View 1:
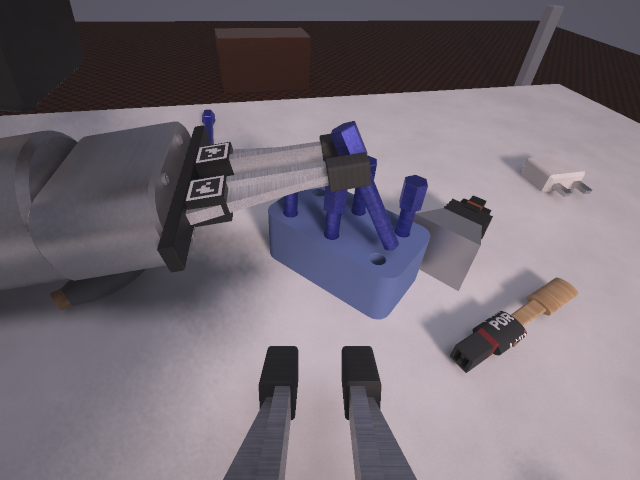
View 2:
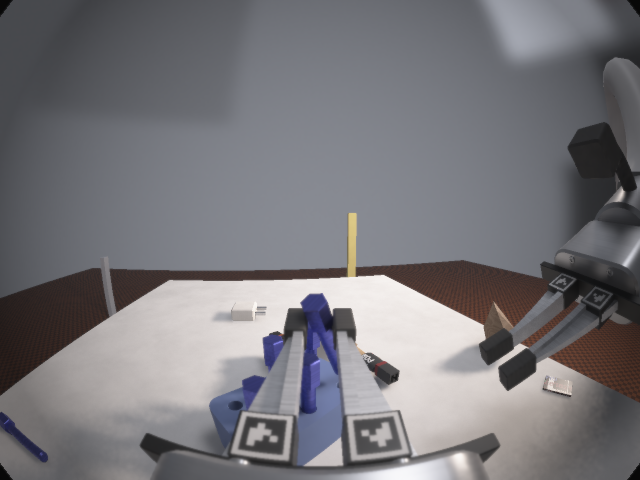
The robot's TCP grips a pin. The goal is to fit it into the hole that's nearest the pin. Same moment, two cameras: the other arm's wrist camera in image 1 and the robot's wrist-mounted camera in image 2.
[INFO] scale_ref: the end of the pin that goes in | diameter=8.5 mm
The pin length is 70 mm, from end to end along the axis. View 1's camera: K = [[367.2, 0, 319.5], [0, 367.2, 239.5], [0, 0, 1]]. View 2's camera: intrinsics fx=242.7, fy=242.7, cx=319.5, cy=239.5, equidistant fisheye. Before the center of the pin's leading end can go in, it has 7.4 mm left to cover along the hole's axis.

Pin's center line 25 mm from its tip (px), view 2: (333, 352)
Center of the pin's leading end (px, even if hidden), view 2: (340, 370)
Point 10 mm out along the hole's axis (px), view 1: (380, 245)

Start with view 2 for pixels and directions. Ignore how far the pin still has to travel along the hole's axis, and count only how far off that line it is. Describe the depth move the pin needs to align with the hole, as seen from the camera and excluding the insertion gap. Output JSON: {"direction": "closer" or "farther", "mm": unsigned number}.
{"direction": "closer", "mm": 6.9}

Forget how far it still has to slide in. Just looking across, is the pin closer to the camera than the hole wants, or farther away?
farther away

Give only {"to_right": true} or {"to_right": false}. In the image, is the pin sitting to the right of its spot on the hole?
{"to_right": false}
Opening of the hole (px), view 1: (377, 259)

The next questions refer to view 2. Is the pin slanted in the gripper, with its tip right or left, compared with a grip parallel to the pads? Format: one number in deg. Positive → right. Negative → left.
+14
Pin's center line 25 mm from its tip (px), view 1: (376, 209)

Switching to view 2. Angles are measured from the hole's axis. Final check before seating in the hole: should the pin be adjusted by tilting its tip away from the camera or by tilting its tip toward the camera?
It should be adjusted by tilting its tip 28° toward the camera.

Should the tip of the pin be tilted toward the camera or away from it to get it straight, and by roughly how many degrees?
Toward the camera, 28°
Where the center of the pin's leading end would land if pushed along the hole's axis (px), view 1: (389, 256)
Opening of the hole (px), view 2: (343, 385)
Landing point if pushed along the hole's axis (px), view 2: (340, 378)

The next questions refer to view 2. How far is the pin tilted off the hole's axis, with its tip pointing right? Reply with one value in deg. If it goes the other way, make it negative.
+11
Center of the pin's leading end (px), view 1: (392, 247)

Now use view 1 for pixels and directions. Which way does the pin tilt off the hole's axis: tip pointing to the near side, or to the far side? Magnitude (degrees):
3 degrees to the near side

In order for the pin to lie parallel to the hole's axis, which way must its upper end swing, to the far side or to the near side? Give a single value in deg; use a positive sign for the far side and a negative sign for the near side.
-3
